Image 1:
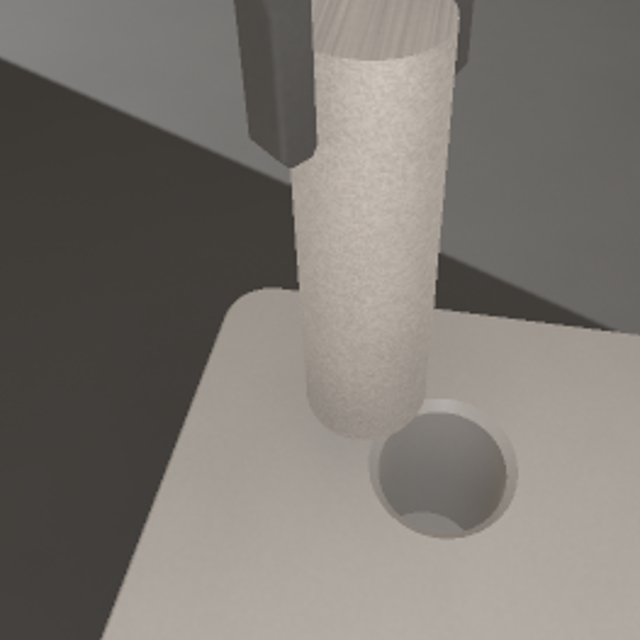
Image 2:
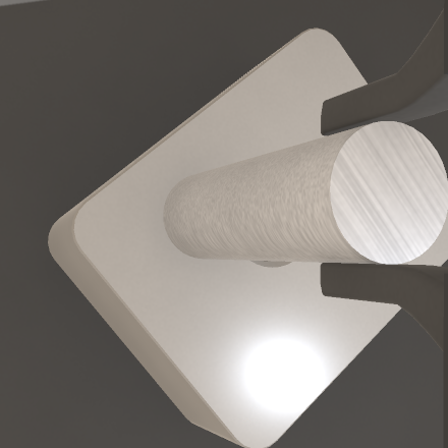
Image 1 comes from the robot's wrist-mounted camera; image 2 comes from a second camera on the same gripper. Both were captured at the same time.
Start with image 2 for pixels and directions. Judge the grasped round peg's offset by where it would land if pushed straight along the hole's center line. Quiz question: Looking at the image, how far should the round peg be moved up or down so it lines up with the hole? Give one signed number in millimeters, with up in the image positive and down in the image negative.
-4.6 mm

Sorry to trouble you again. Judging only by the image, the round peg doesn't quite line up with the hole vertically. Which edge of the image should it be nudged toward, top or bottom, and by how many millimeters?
Bottom, 4.6 mm

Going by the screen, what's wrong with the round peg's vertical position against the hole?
It's high

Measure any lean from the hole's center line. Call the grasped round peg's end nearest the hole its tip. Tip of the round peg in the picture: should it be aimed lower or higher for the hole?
lower

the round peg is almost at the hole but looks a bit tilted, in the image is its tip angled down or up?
its tip is angled up.

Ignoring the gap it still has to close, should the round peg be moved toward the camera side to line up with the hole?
No
